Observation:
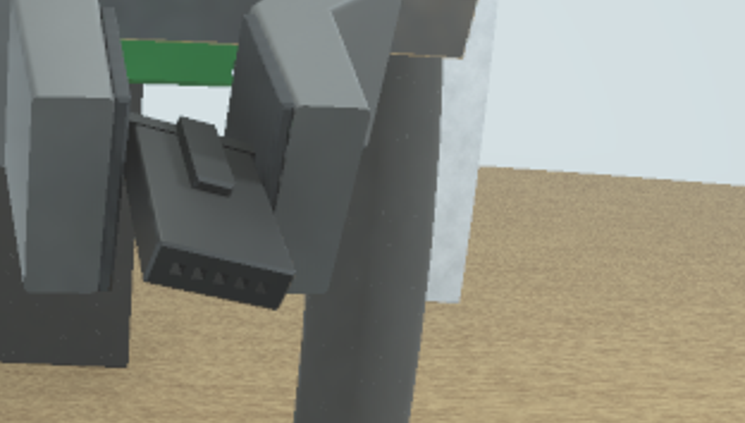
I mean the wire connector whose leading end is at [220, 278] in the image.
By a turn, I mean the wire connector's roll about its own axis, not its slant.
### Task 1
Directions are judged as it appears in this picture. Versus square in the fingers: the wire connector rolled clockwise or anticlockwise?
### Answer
clockwise

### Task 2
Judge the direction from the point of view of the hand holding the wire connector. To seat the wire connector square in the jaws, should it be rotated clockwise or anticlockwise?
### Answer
clockwise

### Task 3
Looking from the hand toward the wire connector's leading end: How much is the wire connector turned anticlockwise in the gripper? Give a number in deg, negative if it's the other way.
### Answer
+14
